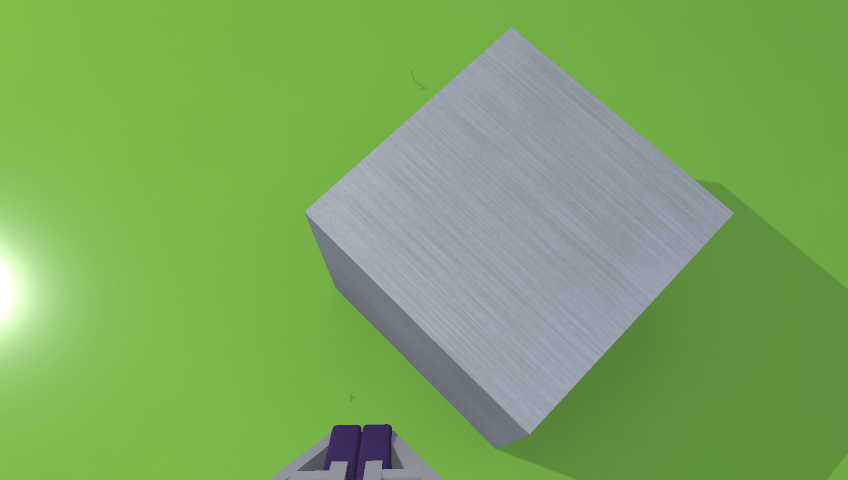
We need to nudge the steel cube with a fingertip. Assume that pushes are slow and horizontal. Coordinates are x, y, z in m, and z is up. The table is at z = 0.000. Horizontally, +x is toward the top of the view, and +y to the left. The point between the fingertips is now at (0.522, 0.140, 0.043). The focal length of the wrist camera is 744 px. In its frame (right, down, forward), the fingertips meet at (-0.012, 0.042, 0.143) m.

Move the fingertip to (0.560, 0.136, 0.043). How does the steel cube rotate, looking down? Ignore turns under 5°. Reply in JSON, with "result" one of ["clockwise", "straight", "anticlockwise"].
{"result": "clockwise"}
